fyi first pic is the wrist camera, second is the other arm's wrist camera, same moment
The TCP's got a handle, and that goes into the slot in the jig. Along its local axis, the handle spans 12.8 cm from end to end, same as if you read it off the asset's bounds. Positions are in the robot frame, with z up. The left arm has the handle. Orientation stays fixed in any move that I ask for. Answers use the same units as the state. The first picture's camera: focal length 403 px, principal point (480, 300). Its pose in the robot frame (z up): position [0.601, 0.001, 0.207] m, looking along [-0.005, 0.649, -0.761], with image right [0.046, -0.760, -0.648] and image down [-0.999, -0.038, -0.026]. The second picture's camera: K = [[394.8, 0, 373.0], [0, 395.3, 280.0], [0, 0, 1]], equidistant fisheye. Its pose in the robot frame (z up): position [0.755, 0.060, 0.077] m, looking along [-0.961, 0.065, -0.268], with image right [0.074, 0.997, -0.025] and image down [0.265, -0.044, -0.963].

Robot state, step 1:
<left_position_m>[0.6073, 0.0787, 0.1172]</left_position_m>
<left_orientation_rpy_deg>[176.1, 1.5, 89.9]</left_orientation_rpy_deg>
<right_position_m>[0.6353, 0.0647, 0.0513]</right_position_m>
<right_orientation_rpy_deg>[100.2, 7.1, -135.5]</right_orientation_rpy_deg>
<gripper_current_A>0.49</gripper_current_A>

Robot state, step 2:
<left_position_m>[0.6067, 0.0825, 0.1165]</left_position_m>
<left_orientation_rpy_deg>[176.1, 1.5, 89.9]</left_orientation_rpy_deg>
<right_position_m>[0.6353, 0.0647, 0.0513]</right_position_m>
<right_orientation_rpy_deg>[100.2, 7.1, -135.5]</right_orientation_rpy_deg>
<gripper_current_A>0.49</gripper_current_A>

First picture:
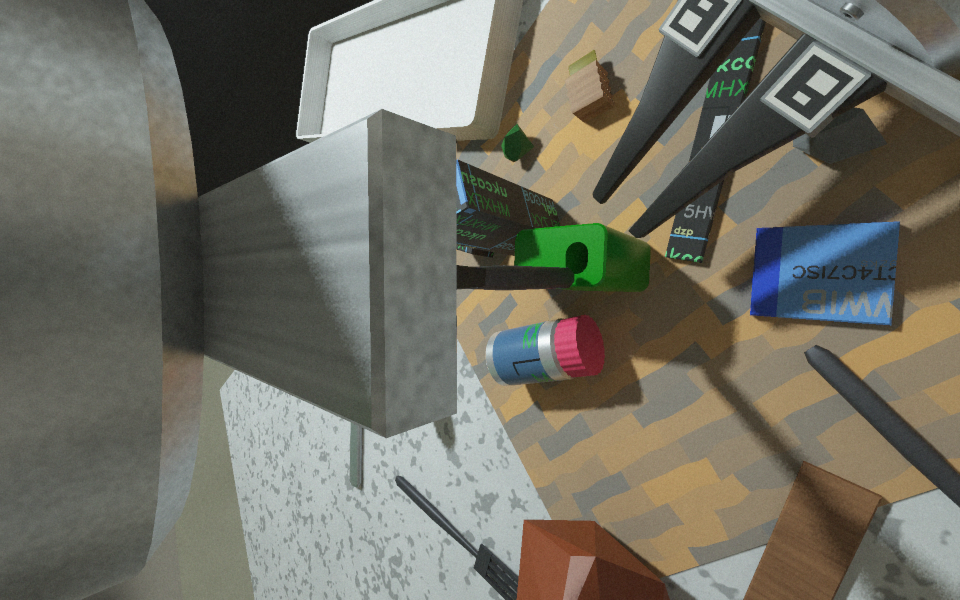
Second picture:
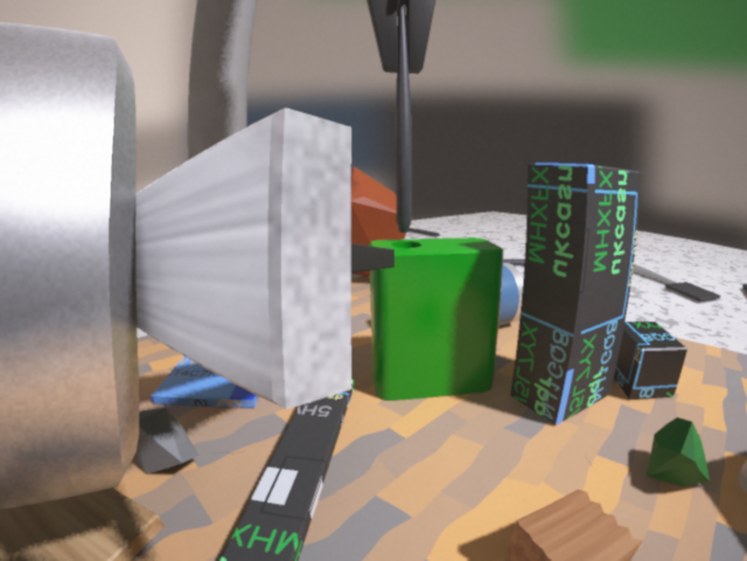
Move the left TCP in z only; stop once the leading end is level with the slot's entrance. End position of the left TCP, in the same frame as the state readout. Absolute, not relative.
[0.6067, 0.0825, 0.1134]
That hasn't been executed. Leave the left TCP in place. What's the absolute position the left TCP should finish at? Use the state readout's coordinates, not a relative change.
[0.6067, 0.0825, 0.1165]
